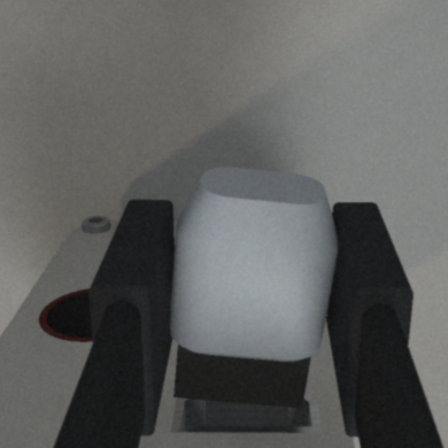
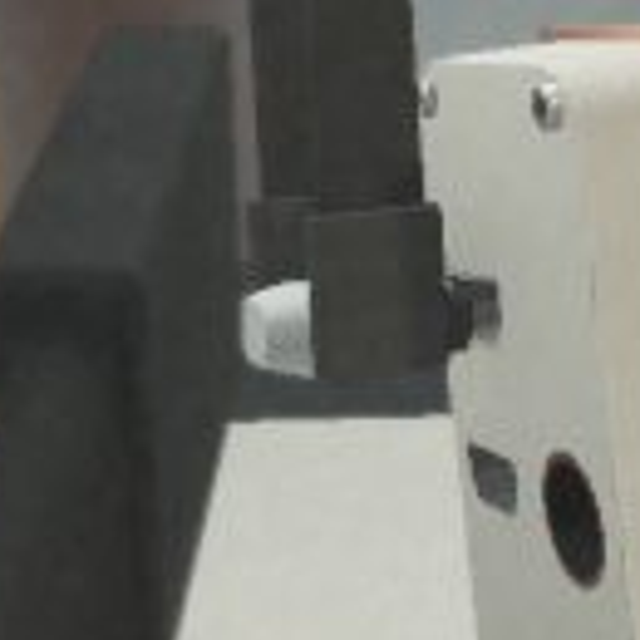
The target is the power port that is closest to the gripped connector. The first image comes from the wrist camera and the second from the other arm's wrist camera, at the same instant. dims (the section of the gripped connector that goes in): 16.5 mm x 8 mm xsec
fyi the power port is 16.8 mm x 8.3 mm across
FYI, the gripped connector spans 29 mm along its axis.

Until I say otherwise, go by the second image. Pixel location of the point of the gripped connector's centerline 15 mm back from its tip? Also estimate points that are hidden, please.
(353, 324)
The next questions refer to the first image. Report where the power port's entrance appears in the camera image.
(246, 406)
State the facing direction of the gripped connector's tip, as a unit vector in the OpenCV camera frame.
[-0.11, 0.92, 0.38]
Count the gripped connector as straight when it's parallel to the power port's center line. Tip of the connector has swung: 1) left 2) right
1
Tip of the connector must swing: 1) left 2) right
2
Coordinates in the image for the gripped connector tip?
(239, 382)
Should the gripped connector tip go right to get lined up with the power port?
Yes
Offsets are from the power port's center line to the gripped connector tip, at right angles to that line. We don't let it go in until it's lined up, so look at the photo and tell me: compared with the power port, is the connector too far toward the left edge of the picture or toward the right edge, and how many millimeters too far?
Toward the left edge, 1 mm
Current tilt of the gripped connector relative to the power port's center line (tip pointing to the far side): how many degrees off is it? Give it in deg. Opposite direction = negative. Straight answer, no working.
+6
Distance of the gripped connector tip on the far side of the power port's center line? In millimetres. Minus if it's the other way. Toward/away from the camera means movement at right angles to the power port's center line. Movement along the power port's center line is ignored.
0
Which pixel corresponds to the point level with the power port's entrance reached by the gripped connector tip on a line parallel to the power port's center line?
(238, 404)
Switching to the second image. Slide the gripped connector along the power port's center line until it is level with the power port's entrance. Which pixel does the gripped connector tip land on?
(478, 312)
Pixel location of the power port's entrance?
(474, 309)
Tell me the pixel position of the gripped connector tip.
(456, 317)
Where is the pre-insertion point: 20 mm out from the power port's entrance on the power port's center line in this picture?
(343, 336)
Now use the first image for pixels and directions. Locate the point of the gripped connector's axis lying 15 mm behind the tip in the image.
(250, 287)
